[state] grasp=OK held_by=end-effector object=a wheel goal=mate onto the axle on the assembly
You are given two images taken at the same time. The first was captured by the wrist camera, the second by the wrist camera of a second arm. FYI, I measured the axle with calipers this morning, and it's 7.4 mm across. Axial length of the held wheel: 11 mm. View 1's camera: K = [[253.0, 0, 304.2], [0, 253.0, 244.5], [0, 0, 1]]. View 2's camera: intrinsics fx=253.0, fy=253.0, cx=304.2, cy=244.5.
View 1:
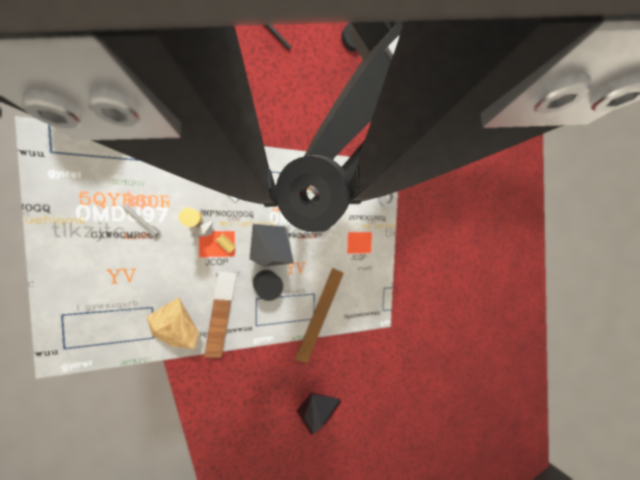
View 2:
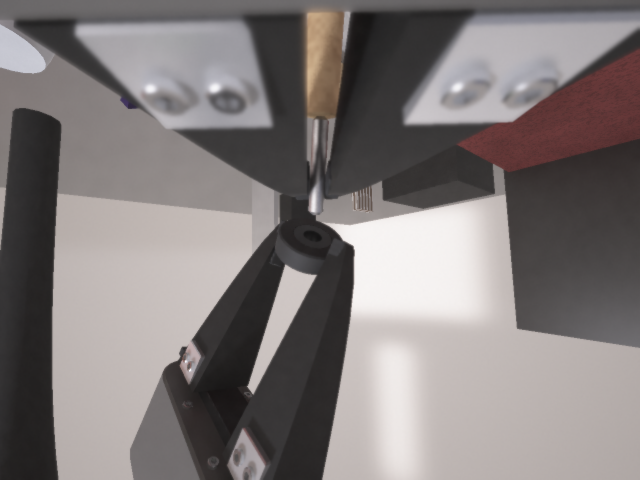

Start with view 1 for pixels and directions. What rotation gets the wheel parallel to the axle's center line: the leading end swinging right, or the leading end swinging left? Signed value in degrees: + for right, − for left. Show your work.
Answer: Leading end at (316, 192)
10 mm back along its center line: (309, 195)
If it were straight, that would be at (317, 195)
The difference has a component of 7.8 px left
At about 2.15 px/mm, that's 7.8 / 2.15 = 3.6 mm
Its rear end leans asin(3.6 / 10) = 21° that way, so its leading end points right
Answer: -21
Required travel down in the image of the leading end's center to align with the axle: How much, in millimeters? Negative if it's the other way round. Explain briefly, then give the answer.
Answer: Leading end at (316, 192), axle at (317, 189)
Gap along the axis ≈ 11.6 mm
Pushed straight on, it lands at (315, 189)
Its miss has a component of 0.0 px down in the image
Scale that way ≈ 1.87 px/mm
Offset = 0.0 / 1.87 = 0.0 mm
Answer: 0.0
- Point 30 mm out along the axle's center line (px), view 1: (322, 198)
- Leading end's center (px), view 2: (312, 235)
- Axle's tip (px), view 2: (315, 214)
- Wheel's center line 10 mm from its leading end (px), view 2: (307, 250)
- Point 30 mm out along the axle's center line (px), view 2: (313, 269)
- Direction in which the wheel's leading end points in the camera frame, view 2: [0.25, -0.78, -0.57]
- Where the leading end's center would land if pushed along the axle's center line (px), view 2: (313, 213)
